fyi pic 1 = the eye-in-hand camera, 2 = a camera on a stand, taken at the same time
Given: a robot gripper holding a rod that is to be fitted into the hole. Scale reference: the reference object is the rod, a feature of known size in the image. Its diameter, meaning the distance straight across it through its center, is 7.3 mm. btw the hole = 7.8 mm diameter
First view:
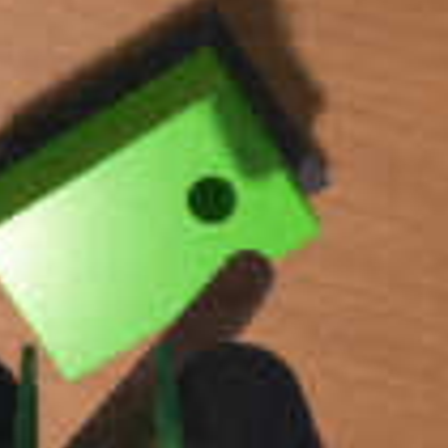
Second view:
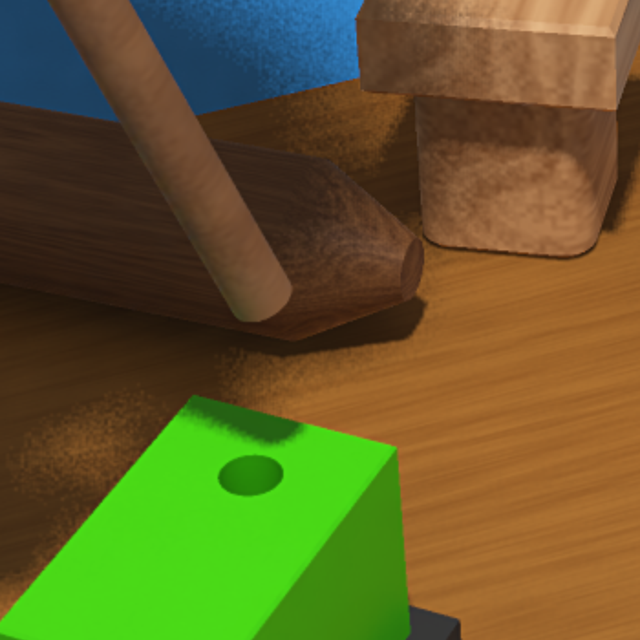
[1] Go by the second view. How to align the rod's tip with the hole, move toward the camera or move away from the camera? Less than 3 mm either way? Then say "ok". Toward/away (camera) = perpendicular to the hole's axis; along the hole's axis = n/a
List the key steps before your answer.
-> The second view: tip at [261, 298], hole at [250, 475]
The first view: tip at [249, 275], hole at [211, 200]
Let g be the gap along the axis, d the offset away from the second view's camera, and s the offset to the right in the second view
s ≈ 3.4 mm
In the second view it looks 19.6 mm out along the axis: 0.78 g + 0.62 d = 19.6
In the first view it looks 10.9 mm out along the axis: 0.31 g - 0.7 d + 0.64 s = 10.9
Solving: g = 25.9 mm, d = -1.0 mm
So: ok

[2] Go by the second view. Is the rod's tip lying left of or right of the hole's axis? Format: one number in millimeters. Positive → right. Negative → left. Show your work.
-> Tip at [261, 298], hole at [250, 475]
Gap along the axis ≈ 25.8 mm
Pushed straight in, it lands at [280, 477]
Its miss has a component of 28.8 px right
Scale that way ≈ 8.55 px/mm
Offset = 28.8 / 8.55 = 3.4 mm
So: 3.4

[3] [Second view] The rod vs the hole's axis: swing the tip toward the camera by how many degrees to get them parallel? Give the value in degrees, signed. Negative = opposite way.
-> 6

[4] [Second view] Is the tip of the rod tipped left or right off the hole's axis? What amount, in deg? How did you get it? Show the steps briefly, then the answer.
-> Tip at [261, 298]
30 mm back along its center line: [150, 107]
If it were straight, that would be at [238, 68]
The difference has a component of 91.3 px left
At about 9.44 px/mm, that's 91.3 / 9.44 = 9.7 mm
Its tail end leans asin(9.7 / 30) = 19° that way, so its tip points right
So: right, 19°
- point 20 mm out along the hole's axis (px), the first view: [225, 243]
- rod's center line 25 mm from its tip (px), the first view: [202, 335]
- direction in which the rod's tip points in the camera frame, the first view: [0.39, -0.06, 0.92]
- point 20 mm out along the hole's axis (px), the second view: [235, 337]
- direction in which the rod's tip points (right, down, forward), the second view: [0.37, 0.65, 0.66]
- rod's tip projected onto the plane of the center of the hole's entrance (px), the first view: [229, 215]
